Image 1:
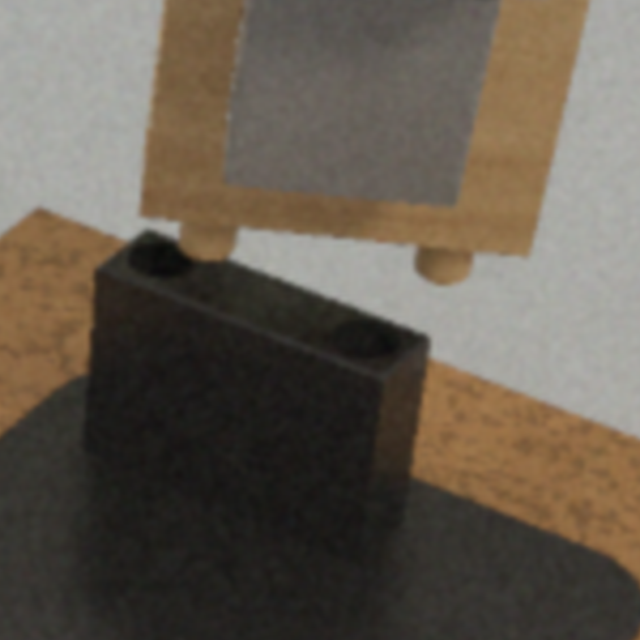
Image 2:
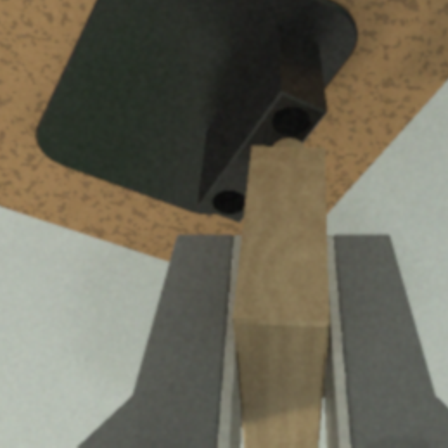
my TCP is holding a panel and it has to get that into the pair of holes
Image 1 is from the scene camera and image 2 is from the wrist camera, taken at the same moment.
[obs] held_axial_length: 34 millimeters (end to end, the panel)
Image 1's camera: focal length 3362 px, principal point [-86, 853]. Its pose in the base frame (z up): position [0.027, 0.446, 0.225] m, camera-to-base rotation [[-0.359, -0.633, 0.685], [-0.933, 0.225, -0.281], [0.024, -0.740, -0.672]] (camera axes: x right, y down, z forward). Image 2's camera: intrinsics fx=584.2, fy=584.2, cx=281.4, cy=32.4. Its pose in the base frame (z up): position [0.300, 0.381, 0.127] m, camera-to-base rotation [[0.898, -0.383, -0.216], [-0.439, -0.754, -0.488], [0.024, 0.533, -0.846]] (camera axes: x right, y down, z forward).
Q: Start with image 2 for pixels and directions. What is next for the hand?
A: Swing the panel's tail end 4 degrees to the right and 2 degrees nearer to the camera, pivoting on its leading end. Roll it 30 degrees clockwise, as seen from its tail end. Shift the panel 0.005 m to the left and 0.006 m nearer to the camera. Then guide it straight in.

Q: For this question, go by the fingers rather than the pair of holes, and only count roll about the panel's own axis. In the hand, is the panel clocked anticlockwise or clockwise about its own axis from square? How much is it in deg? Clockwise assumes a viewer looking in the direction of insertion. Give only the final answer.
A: 0 degrees
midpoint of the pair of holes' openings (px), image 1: [261, 298]
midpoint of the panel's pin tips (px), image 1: [323, 260]
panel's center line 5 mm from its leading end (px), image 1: [331, 216]
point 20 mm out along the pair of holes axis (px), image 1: [282, 109]
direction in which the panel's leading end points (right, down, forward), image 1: [-0.06, 0.69, 0.72]
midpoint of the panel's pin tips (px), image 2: [288, 191]
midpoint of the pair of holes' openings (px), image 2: [258, 163]
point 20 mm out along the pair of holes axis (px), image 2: [257, 261]
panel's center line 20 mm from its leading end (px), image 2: [284, 296]
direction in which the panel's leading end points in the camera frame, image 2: [0.04, -0.57, 0.82]
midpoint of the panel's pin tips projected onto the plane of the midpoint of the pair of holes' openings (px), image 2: [288, 186]
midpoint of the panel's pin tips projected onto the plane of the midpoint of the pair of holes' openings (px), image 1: [322, 272]

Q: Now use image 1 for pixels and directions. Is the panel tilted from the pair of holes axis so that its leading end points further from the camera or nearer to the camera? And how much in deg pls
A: 4 degrees further

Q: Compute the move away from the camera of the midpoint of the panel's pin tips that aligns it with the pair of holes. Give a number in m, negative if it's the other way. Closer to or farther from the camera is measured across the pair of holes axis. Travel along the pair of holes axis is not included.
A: -0.006
